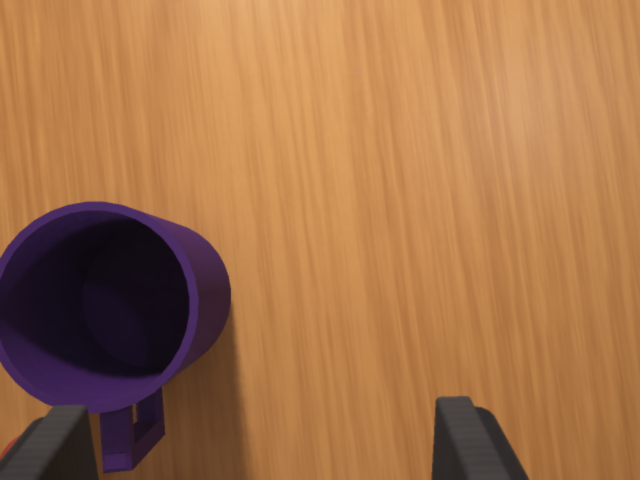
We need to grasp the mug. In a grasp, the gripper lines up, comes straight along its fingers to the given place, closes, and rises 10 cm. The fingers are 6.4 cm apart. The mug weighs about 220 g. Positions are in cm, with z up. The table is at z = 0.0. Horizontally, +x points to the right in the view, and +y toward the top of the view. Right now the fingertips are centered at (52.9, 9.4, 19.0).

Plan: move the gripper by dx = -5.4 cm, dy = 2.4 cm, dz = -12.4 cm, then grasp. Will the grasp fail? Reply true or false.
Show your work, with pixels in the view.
Open fingertips: (89, 297) and (240, 293)
Their height above the table: 6.6 cm
Way in: clear.
The fingers overlap it by 2.2 cm from their tips.
Width at the pads: 0.5 cm
Once gripped, the pads press on it about 10° from head-on.
Weight: about 220 g
Center of mass: (134, 311)
The pads can hold that.
Answer: false

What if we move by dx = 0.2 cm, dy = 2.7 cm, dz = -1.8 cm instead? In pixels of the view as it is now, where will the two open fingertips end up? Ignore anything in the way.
(138, 309) and (420, 303)

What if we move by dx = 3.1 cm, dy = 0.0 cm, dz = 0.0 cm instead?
(257, 456) and (590, 448)

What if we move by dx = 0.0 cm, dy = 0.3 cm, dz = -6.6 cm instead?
(182, 372) and (385, 368)

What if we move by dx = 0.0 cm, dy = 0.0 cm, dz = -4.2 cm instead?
(160, 402) and (397, 397)

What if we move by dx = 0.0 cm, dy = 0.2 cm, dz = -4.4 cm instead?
(162, 392) and (396, 386)
